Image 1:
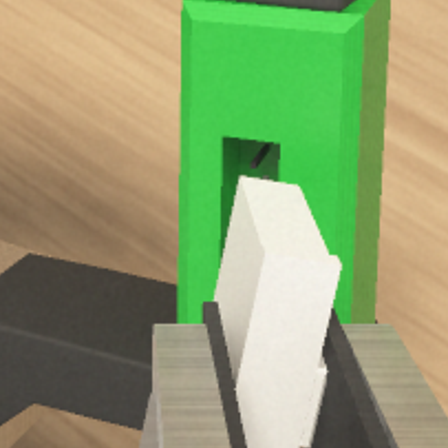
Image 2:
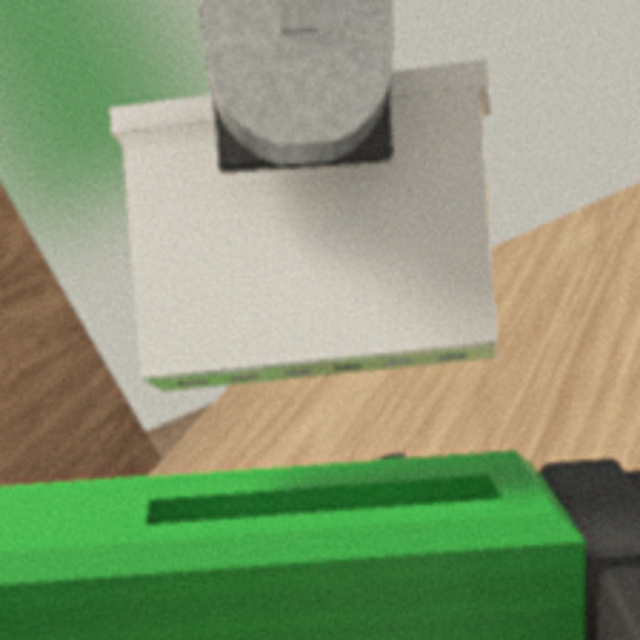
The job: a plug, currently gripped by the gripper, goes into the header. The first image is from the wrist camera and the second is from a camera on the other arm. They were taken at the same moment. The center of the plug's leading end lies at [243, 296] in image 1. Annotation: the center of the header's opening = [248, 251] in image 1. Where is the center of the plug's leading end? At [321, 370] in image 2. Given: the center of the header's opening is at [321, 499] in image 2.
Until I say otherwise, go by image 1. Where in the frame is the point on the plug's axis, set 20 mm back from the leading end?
[268, 394]
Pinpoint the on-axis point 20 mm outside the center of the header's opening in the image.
[199, 327]
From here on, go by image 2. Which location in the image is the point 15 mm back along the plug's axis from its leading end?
[307, 181]
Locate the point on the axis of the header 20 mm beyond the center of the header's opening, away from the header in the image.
[307, 247]
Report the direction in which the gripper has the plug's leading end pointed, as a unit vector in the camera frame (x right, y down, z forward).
[0.07, 1.00, 0.03]
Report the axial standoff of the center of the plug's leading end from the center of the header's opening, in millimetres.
10.1 mm
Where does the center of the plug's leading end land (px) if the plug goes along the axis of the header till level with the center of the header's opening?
[328, 490]
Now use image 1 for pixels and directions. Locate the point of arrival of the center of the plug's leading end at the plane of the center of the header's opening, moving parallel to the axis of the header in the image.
[265, 259]
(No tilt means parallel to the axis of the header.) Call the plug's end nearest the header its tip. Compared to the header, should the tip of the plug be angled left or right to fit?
Right.
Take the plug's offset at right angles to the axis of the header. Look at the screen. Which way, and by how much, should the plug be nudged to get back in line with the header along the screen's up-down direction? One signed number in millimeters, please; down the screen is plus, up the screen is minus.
-0.7 mm
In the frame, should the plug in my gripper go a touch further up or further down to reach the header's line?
up
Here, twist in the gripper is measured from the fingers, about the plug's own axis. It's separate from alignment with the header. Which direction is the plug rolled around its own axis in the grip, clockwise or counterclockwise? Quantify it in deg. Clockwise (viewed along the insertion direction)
Clockwise, 10 deg
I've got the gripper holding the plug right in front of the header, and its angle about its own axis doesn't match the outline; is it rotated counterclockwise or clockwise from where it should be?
It's rotated 10° clockwise from where it should be.
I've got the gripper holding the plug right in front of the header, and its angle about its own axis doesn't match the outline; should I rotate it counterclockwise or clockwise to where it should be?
Rotate it 10° counterclockwise.
